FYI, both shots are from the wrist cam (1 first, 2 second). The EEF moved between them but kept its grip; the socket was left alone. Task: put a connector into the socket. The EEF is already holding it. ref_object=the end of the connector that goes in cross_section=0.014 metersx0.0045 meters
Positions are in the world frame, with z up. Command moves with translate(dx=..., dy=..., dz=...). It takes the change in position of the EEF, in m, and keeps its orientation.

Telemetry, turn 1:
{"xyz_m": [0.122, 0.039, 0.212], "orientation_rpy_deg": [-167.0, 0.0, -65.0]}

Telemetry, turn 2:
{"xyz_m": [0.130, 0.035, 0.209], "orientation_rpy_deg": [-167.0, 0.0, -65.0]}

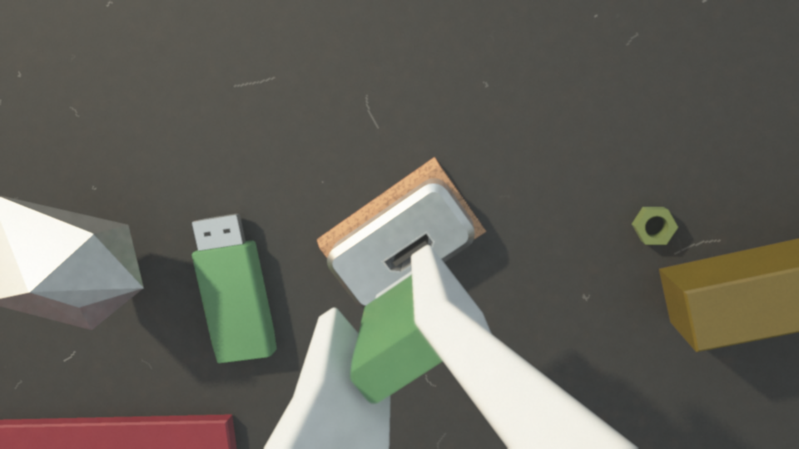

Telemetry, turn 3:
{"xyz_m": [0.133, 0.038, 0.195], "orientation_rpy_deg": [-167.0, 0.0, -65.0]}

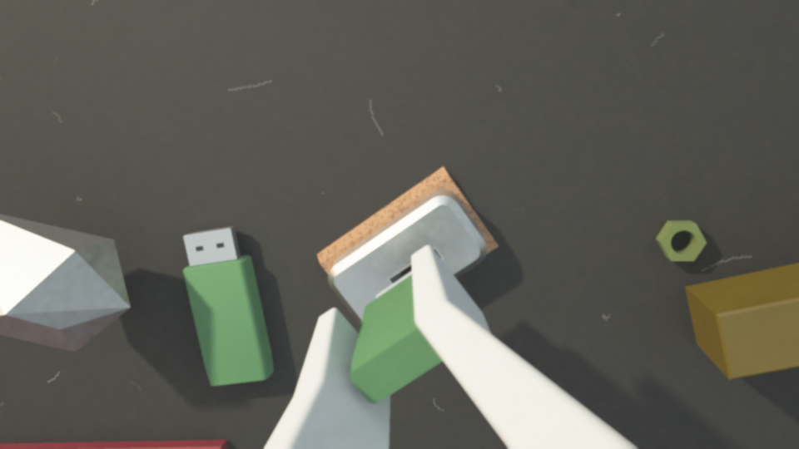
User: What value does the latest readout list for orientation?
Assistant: [-167.0, 0.0, -65.0]
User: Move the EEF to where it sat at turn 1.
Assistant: translate(dx=-0.011, dy=0.001, dz=0.017)
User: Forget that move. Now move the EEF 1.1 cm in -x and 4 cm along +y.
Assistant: translate(dx=-0.011, dy=0.040, dz=0.000)
